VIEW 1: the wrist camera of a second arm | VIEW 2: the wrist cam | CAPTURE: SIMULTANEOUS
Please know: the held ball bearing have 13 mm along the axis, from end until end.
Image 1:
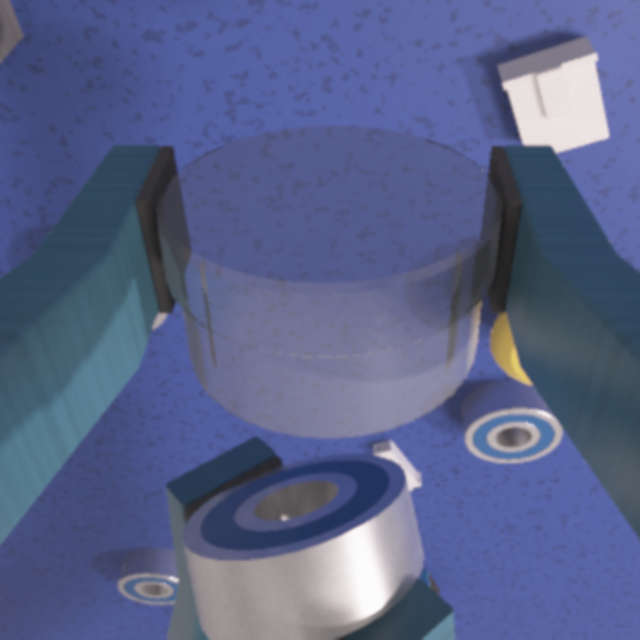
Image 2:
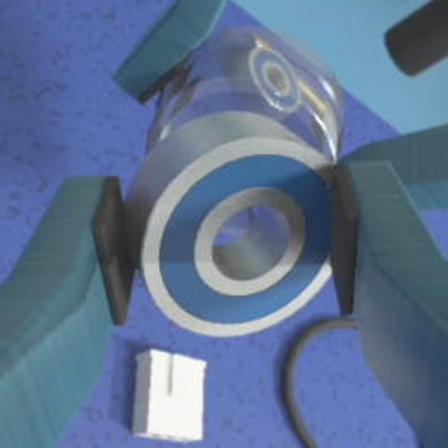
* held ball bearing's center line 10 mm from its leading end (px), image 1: x=309, y=561
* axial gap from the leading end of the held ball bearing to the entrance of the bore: 28 mm
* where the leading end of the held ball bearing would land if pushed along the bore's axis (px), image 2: x=243, y=128
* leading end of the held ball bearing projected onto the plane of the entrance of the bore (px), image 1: x=287, y=364

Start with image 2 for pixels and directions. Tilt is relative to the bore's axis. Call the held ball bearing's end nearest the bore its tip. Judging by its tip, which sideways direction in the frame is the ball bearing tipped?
Left

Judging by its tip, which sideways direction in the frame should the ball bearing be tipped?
Right

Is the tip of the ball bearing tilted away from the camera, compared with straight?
Yes

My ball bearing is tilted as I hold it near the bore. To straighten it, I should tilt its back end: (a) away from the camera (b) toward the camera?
a
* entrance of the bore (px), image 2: x=238, y=165
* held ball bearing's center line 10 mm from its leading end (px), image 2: x=244, y=236
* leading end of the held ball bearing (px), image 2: x=223, y=210
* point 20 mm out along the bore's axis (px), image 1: x=336, y=427
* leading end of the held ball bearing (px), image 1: x=296, y=499

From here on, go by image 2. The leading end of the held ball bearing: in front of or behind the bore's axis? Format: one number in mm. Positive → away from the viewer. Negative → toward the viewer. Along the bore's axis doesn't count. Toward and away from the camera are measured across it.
-10

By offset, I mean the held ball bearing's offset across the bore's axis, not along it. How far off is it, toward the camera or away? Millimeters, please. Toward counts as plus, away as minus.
+10 mm
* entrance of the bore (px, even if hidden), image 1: x=333, y=330
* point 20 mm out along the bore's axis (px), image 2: x=225, y=223

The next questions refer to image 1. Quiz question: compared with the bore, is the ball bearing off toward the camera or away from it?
Toward it

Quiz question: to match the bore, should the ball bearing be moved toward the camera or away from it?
Away from it
